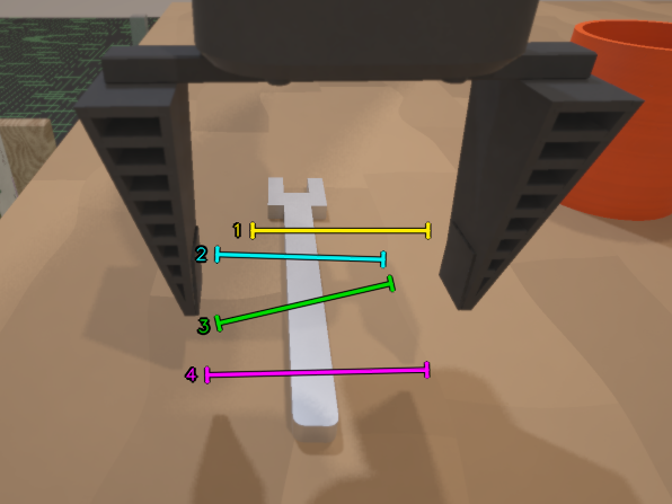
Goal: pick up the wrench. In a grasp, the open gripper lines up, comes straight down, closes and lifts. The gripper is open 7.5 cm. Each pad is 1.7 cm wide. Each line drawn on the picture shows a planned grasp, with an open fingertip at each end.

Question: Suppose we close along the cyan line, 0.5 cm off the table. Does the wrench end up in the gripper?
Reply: Yes
